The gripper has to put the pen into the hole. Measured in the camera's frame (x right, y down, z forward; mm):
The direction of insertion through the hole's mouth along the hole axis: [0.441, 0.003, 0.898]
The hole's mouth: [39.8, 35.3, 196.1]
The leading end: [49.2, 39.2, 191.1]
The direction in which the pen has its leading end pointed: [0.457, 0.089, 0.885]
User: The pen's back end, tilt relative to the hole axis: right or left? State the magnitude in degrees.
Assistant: left, 1°

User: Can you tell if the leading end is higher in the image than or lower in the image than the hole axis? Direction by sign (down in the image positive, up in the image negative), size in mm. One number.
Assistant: 4.0

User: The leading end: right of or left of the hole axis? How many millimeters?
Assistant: right, 10.7 mm

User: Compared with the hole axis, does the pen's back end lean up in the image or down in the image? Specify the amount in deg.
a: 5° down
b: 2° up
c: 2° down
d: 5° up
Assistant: d
